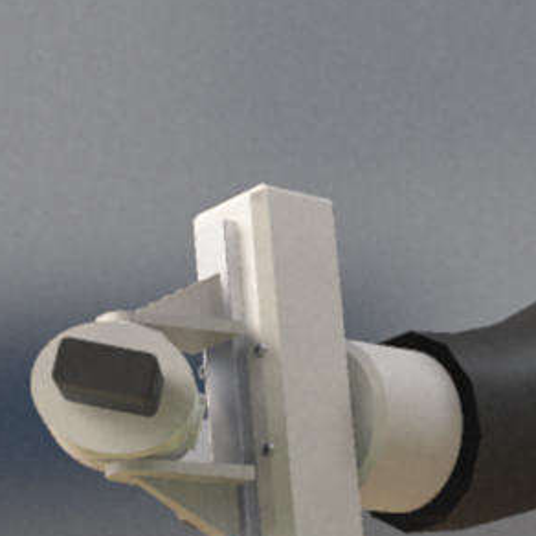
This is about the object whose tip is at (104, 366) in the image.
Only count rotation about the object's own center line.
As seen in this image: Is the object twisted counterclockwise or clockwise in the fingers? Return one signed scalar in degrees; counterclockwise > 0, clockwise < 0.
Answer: -17
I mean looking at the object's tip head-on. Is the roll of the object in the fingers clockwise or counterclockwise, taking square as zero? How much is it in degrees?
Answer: 17° clockwise
